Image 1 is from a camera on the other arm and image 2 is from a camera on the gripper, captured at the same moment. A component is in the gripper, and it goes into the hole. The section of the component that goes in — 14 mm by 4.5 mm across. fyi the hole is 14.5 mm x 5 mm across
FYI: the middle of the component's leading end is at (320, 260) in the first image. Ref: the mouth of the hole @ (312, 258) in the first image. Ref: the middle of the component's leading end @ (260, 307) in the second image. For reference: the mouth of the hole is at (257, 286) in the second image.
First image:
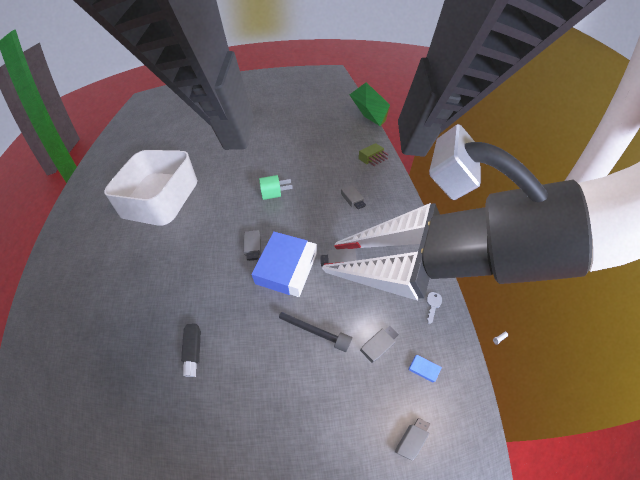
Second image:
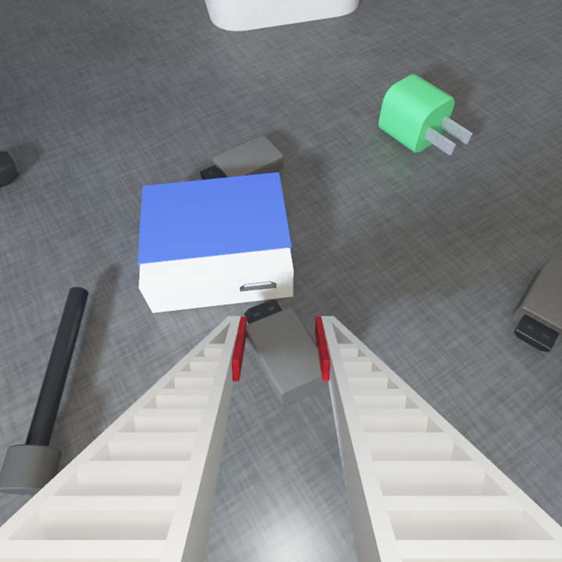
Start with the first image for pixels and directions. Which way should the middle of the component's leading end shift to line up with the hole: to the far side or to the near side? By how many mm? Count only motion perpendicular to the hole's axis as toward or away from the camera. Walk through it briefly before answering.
The first image: leading end at (320, 260), hole at (312, 258)
The second image: leading end at (260, 307), hole at (257, 286)
Let g be the gap along the axis, d the offset away from the first image's camera, and s the offset downward in the first image
s ≈ 0.0 mm
In the first image it looks 9.7 mm out along the axis: 0.98 g + 0.18 d = 9.7
In the second image it looks 0.0 mm across the axis (right is positive): 0.53 d - 0.85 s = 0.0
Solving: g = 9.9 mm, d = 0.0 mm
=> 0.0 mm
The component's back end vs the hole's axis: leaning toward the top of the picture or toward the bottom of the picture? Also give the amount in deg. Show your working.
Leading end at (320, 260)
30 mm back along its center line: (347, 258)
If it were straight, that would be at (346, 267)
The difference has a component of 9.4 px toward the top of the picture
At about 0.89 px/mm, that's 9.4 / 0.89 = 10.6 mm
Its back end leans asin(10.6 / 30) = 21° that way, so its leading end points toward the bottom of the picture
=> up, 21°
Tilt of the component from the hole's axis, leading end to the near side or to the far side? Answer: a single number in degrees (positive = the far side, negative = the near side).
-2
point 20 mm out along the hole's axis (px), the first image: (329, 262)
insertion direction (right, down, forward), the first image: [-0.95, -0.25, 0.17]
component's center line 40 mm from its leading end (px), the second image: (306, 389)
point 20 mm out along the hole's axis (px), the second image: (262, 329)
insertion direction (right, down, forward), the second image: [-0.12, -0.84, 0.53]
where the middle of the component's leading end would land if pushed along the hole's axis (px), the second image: (257, 286)
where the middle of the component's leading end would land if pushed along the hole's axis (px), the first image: (312, 258)
